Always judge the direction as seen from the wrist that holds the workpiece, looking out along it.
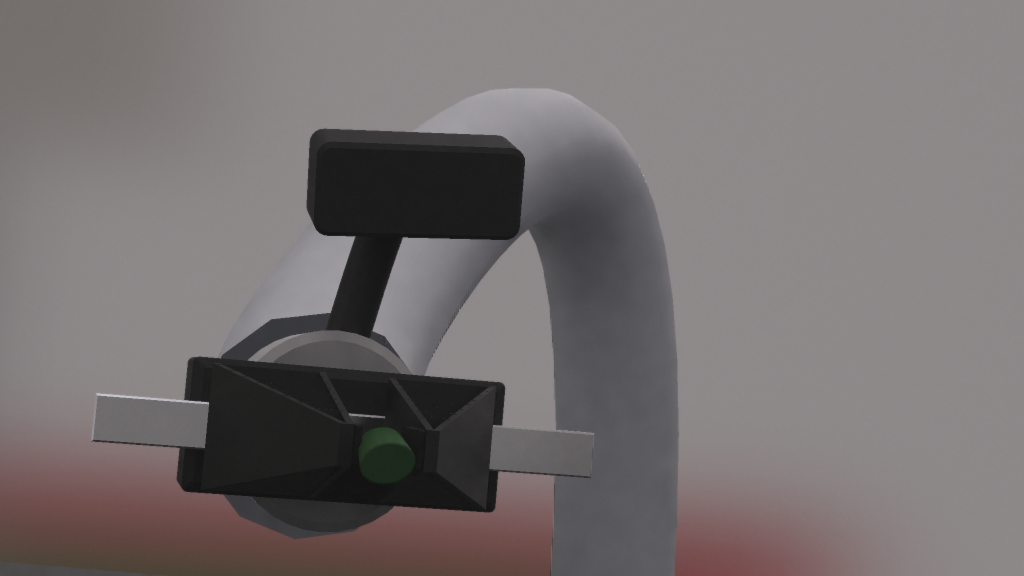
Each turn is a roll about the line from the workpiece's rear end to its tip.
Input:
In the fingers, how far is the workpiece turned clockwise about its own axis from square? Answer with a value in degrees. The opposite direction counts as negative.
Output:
17

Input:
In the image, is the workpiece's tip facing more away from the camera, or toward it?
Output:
Toward
